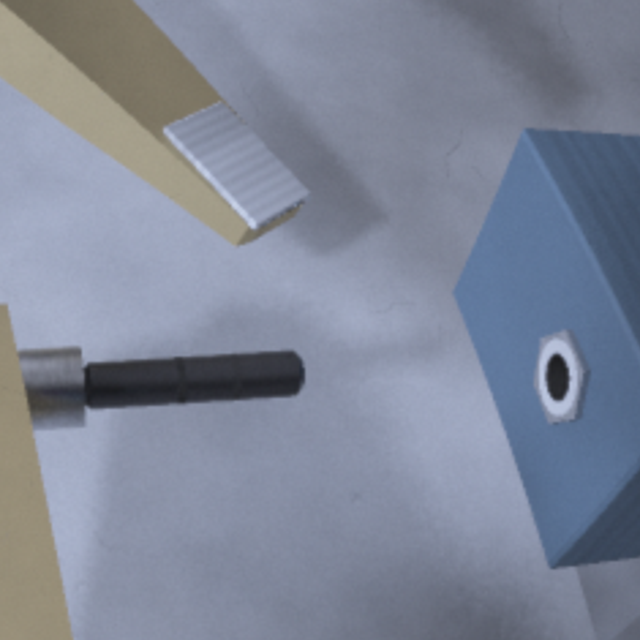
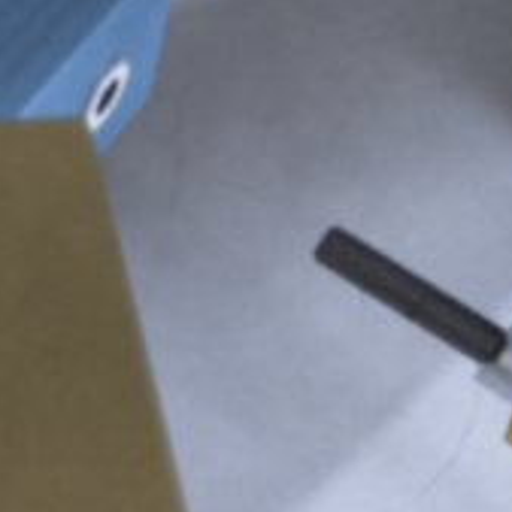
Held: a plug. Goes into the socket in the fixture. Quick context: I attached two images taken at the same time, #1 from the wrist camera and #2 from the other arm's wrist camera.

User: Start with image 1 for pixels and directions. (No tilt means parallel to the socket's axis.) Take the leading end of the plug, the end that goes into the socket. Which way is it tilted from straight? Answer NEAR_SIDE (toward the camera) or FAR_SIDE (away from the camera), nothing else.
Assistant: NEAR_SIDE
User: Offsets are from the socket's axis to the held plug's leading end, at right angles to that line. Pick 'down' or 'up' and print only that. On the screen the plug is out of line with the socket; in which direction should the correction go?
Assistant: down
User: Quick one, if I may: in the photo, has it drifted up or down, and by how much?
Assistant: Up, 2.2 mm
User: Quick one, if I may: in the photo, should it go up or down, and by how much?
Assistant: Down, 2.2 mm
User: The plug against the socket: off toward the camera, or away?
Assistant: away
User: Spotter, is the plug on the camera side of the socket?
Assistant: No
